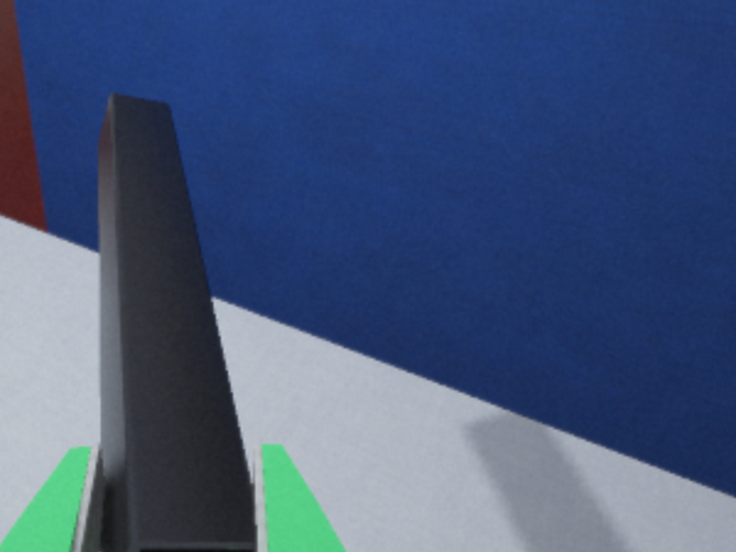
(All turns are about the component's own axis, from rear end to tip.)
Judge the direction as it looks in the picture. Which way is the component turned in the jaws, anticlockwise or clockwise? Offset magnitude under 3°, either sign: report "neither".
clockwise
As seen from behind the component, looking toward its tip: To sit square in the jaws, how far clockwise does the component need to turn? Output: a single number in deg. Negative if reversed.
-18
